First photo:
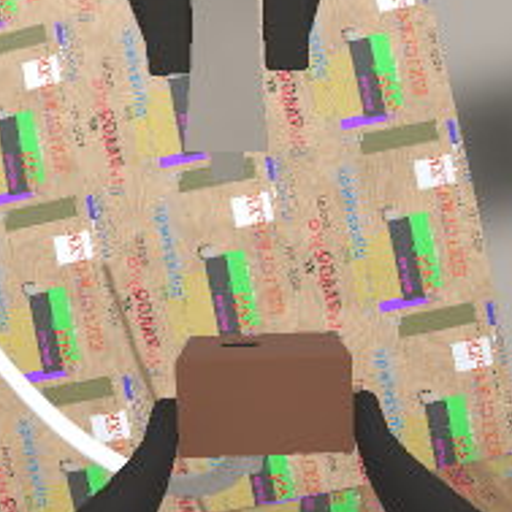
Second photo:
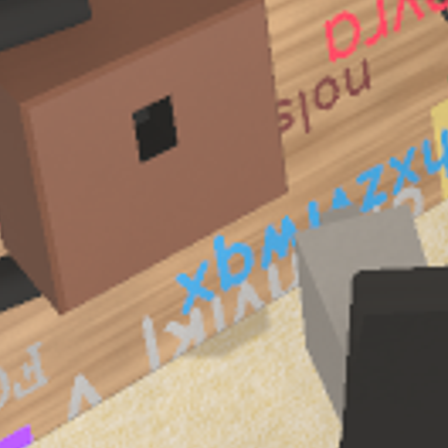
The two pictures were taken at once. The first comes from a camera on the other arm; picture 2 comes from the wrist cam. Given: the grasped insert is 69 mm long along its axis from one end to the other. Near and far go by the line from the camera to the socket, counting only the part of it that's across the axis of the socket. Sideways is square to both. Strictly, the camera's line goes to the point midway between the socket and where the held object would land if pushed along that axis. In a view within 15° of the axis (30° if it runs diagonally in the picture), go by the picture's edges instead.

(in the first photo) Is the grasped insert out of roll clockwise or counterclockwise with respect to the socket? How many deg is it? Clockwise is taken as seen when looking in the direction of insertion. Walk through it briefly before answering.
Across its tip, its midline runs from (210,178) to (244,178)
Matched to the socket, that would run from (210,178) to (244,178)
So it's rolled about 0°
Answer: 0°
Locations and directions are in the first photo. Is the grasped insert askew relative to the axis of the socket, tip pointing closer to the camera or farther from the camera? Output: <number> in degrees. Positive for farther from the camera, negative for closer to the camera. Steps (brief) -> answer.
If it were straight, the grasped insert would be seen about 93° from end-on
It's seen about 72° from end-on
Its tail end leans 93 - 72 = 21° closer to the camera, so its tip points farther from the camera
Answer: 21
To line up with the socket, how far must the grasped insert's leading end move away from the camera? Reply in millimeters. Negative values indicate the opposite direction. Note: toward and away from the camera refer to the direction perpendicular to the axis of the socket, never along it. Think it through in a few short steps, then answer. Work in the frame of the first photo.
The first photo: tip at (227,178), socket at (240,344)
The second photo: tip at (339,231), socket at (155,129)
Let g be the gap along the axis, d the offset away from the first photo's camera, and s the offset to the right in the first photo
s ≈ -1.1 mm
In the first photo it looks 28.8 mm out along the axis: 0.99 g + 0.13 d = 28.8
In the second photo it looks -4.8 mm across the axis (down is positive): -0.88 d + 0.47 s = -4.8
Solving: g = 28.5 mm, d = 4.9 mm
Answer: -4.9
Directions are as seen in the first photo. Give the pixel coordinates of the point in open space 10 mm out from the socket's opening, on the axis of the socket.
(238,286)
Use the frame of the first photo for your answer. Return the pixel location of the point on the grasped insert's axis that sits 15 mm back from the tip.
(226,94)
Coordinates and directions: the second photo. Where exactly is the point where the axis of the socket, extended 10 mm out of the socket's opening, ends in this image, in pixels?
(202,173)
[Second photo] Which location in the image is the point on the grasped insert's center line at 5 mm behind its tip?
(353,266)
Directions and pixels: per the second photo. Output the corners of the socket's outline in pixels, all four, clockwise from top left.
(133,113), (169,95), (177,145), (141,163)
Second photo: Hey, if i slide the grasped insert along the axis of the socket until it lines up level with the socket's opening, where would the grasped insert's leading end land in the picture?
(192,101)
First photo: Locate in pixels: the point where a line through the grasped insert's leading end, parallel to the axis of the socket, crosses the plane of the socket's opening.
(233,341)
